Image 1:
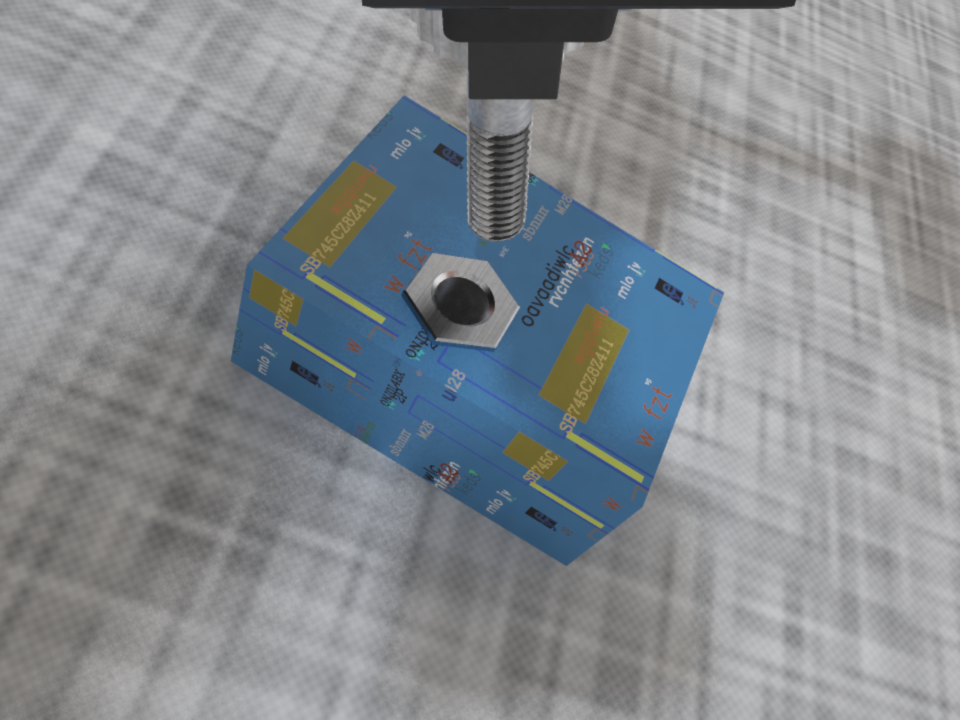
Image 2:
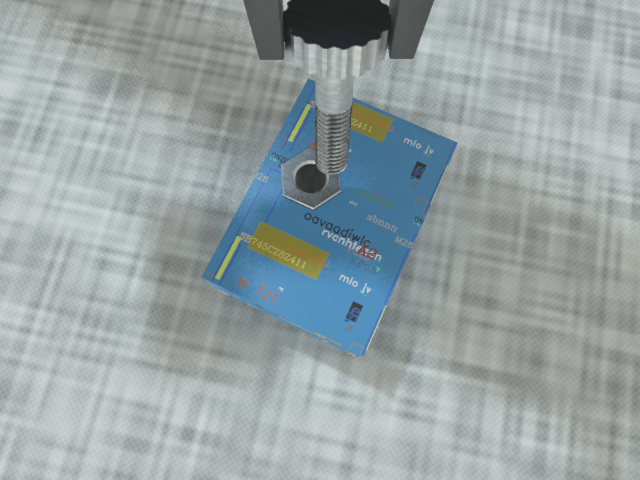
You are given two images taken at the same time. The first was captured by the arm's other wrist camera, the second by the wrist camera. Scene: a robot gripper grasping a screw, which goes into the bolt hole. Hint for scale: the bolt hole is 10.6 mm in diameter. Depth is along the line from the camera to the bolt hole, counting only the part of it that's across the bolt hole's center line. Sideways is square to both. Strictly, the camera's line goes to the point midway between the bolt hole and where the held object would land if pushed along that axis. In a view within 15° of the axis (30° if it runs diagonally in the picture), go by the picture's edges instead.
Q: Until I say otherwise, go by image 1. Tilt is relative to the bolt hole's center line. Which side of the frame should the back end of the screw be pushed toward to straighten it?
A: Right
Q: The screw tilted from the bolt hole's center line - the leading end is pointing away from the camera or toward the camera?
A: away
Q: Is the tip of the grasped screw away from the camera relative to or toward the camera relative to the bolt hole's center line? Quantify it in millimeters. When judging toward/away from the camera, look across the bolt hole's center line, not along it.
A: away, 6.3 mm
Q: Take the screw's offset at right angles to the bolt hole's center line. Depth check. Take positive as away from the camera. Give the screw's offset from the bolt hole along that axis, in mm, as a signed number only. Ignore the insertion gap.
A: +6.3
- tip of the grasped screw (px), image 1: (496, 221)
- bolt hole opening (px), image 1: (463, 297)
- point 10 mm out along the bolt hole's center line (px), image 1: (481, 265)
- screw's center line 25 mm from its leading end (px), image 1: (500, 108)
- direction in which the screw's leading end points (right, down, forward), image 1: [0.00, 0.53, 0.85]
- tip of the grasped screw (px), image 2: (331, 163)
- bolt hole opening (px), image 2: (310, 177)
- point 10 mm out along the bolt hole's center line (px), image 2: (310, 165)
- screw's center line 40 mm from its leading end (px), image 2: (335, 48)
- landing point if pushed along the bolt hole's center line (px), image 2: (329, 180)
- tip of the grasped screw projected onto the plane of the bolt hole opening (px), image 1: (470, 271)
